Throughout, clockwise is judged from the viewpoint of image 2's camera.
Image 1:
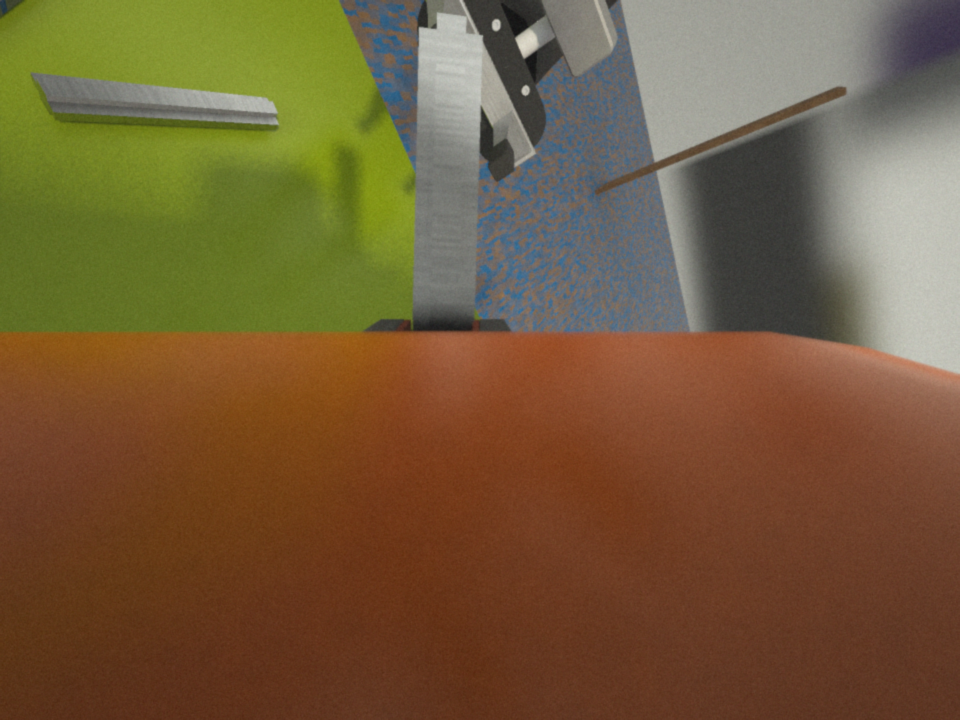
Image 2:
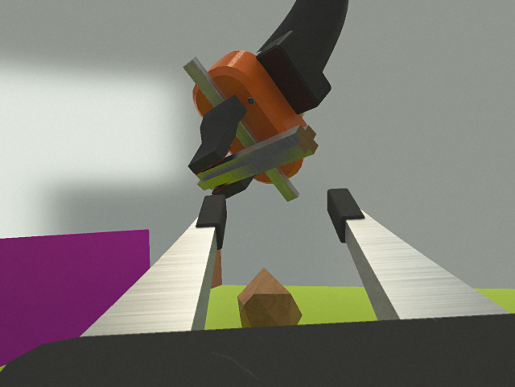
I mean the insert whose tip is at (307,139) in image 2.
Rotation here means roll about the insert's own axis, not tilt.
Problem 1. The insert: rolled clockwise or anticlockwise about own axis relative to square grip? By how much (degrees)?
anticlockwise, 6°
